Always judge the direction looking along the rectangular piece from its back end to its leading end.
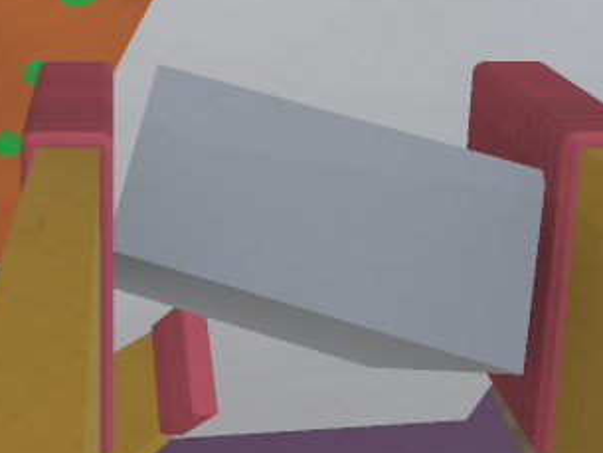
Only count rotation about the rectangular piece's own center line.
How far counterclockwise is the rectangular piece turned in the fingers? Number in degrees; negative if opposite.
-16
